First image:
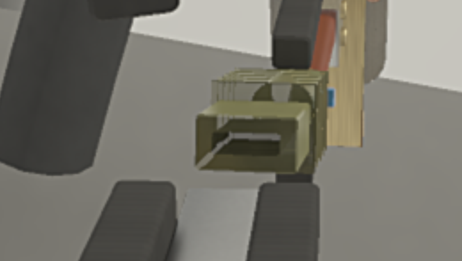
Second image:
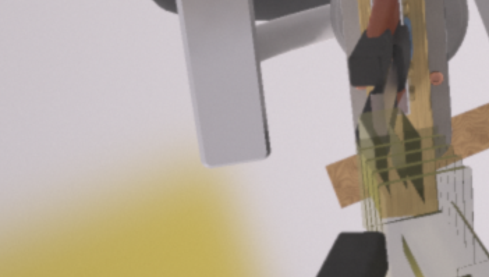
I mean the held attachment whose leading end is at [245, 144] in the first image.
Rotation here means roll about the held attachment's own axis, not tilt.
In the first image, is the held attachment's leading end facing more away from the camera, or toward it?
toward
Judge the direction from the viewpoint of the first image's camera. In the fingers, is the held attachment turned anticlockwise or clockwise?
anticlockwise
